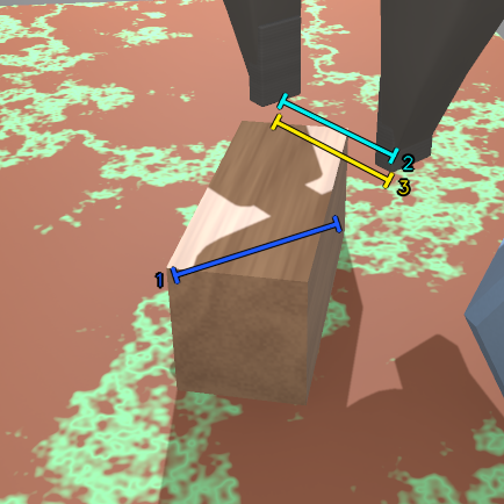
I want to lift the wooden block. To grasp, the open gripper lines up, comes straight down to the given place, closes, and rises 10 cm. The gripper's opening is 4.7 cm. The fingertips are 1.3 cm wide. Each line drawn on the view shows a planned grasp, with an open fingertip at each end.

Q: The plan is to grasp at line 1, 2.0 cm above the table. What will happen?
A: A finger hits the wooden block on the way in.
